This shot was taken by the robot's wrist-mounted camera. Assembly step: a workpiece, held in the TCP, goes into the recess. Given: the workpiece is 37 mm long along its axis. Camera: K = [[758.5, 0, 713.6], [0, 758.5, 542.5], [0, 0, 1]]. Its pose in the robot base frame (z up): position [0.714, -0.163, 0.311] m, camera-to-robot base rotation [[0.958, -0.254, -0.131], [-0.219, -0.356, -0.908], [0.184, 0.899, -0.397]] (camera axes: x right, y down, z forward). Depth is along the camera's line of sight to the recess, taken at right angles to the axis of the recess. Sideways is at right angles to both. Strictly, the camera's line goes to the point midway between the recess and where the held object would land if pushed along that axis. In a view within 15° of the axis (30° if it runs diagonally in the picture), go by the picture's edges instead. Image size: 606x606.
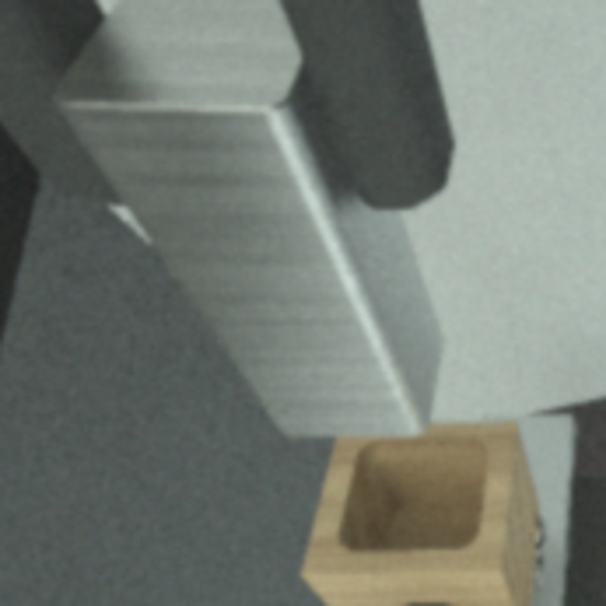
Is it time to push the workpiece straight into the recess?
Yes. It's lined up and straight, so push it straight in.
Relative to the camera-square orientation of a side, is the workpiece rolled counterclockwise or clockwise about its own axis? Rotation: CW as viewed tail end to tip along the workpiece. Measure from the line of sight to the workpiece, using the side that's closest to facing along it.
Clockwise
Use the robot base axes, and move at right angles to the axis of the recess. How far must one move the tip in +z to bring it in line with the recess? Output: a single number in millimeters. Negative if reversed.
-0.2
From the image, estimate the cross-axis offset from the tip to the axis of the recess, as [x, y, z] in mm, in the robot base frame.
[-0.6, 0.2, -0.2]
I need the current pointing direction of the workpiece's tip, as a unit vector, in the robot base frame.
[-0.29, -0.95, 0.11]
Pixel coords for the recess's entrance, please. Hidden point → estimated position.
[416, 492]
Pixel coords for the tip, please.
[366, 383]
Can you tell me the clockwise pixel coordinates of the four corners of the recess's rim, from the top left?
[360, 439], [491, 439], [477, 549], [333, 552]
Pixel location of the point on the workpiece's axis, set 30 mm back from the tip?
[242, 132]
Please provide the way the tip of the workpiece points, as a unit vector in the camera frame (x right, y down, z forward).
[-0.05, 0.51, 0.86]
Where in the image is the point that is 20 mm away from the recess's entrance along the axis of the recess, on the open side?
[369, 398]
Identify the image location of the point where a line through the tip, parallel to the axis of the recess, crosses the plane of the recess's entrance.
[421, 493]
